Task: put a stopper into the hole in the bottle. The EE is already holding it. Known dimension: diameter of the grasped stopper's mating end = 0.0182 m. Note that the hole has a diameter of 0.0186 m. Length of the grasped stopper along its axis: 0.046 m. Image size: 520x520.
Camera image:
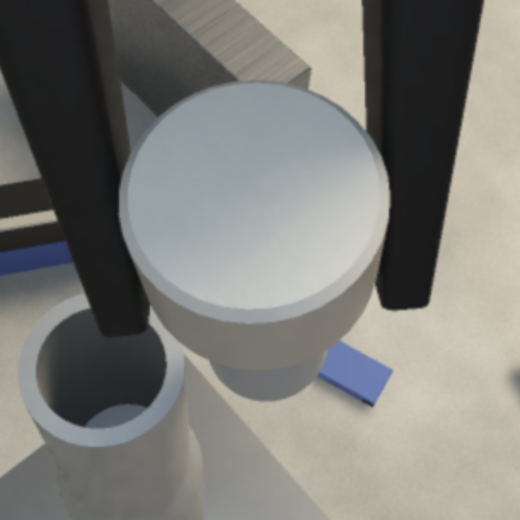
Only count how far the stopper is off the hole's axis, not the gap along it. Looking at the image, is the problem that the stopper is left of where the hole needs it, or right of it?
It's right of it.

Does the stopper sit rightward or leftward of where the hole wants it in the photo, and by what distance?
Rightward, 23.1 mm

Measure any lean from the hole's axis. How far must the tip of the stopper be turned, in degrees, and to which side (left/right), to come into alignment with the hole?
5 degrees, left

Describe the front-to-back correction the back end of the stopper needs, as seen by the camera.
Leaning away from the camera
